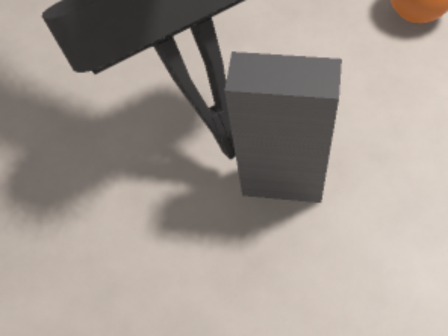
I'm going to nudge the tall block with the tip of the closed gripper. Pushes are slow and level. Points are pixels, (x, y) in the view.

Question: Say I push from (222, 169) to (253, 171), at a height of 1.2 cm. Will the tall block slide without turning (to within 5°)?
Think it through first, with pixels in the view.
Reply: In the view, it goes mostly right.
The center of mass is at (283, 139). Projected to the push's height, it's at (283, 176).
The push's line passes through the center of mass.
Pushing right, through the center of mass, slides it with almost no turn.
Answer: Yes
